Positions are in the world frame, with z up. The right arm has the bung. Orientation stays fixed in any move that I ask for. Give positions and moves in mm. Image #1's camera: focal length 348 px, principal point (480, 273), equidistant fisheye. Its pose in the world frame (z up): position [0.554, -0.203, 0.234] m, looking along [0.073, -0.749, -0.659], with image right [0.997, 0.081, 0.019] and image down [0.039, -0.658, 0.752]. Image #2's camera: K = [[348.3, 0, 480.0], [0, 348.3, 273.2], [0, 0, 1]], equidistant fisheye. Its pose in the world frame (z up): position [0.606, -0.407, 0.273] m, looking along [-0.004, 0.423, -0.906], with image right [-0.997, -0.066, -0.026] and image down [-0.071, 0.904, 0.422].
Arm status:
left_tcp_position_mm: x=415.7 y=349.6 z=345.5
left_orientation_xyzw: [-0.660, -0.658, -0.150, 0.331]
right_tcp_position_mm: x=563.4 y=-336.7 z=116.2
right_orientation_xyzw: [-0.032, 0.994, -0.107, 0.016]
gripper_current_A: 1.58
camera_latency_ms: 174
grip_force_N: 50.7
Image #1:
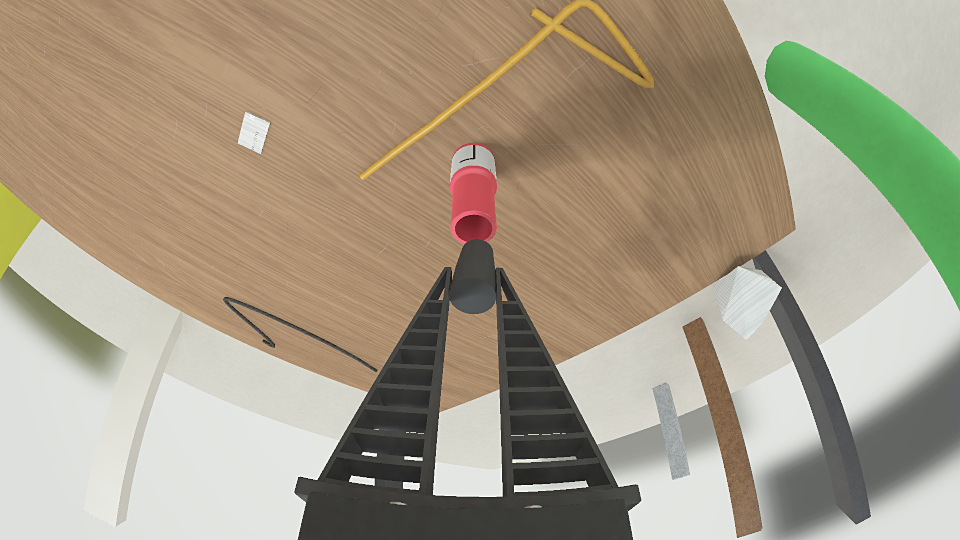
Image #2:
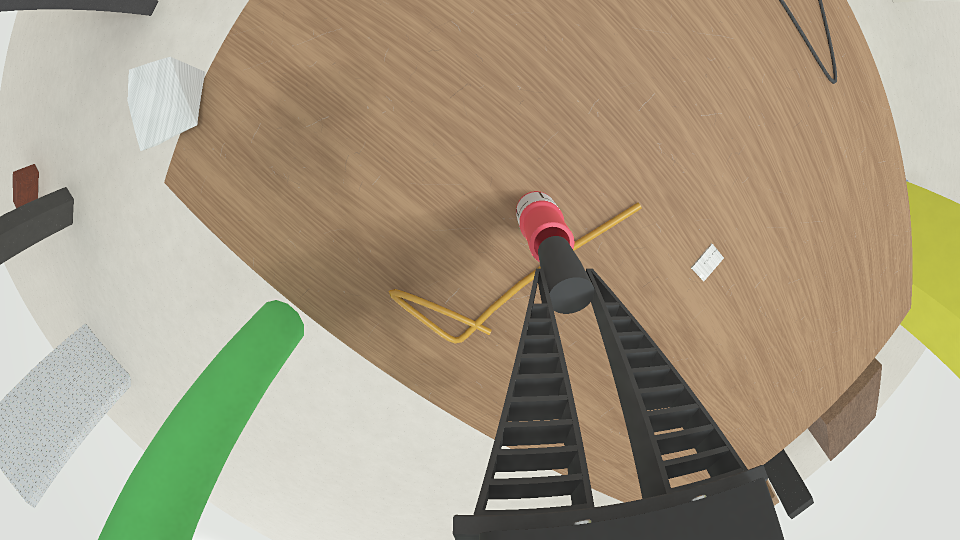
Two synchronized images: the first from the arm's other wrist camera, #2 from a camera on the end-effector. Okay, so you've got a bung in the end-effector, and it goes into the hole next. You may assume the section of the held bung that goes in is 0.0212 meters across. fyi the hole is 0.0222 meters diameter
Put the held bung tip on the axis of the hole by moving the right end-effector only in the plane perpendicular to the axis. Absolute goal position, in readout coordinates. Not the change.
x=561.2 y=-333.9 z=116.2
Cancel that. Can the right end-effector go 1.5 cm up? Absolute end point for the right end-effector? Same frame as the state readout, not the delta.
x=563.4 y=-336.7 z=131.2
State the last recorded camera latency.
174 ms
